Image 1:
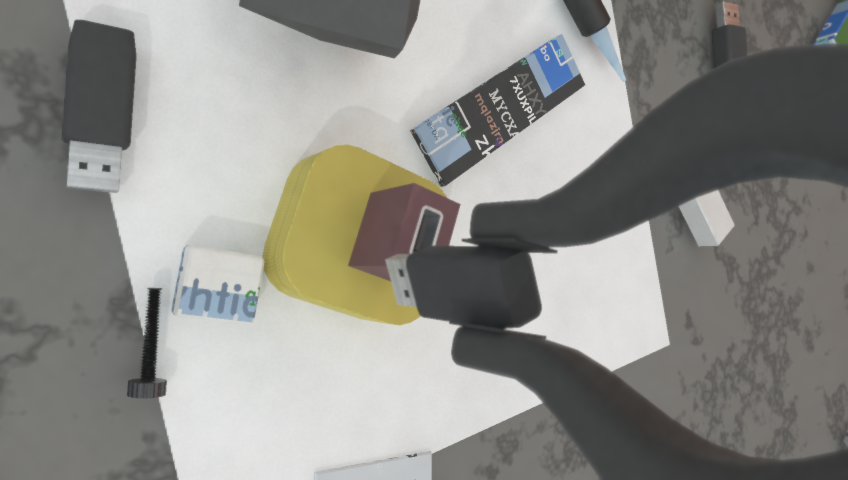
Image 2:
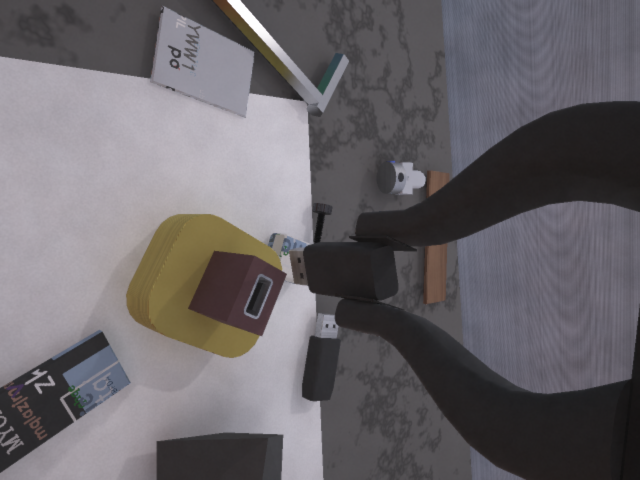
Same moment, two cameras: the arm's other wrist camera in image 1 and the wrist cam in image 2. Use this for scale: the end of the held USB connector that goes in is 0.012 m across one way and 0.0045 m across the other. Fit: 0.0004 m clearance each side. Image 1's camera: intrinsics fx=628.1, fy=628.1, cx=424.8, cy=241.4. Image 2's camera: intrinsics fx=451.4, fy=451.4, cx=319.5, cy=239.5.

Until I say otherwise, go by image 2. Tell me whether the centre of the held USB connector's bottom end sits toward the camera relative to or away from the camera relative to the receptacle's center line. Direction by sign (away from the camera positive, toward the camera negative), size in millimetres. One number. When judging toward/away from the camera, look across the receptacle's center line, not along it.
10
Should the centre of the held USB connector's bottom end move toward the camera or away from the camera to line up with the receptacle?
Toward
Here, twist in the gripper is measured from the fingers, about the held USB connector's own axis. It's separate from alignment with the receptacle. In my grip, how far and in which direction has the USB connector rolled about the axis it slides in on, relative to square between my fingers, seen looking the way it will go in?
29° counterclockwise
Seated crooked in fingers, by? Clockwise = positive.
-29°
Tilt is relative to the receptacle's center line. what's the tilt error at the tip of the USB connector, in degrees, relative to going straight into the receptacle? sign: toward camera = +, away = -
-6°
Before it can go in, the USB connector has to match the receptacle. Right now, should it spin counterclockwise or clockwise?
clockwise
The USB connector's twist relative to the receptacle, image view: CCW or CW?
CCW
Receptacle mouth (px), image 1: (426, 233)
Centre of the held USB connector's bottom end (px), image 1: (397, 279)
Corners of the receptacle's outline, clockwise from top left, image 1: (424, 207), (440, 214), (428, 260), (411, 253)
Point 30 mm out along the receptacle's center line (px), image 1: (495, 228)
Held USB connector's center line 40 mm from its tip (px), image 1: (512, 288)
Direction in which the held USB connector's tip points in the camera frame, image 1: [-0.60, 0.00, 0.80]
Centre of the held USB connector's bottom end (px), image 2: (296, 265)
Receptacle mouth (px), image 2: (258, 296)
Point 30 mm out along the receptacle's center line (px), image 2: (320, 310)
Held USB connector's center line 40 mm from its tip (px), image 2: (378, 272)
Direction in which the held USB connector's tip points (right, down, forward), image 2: [-0.60, 0.00, 0.80]
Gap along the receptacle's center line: 4 mm
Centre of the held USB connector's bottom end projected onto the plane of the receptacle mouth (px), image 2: (288, 264)
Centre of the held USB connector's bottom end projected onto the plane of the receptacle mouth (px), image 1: (389, 278)
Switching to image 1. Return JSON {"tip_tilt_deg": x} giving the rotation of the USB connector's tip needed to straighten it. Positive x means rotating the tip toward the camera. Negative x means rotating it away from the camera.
{"tip_tilt_deg": -6}
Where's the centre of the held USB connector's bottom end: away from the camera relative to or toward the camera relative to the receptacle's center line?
Toward
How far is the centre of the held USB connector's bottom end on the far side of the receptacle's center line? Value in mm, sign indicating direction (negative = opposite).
-11
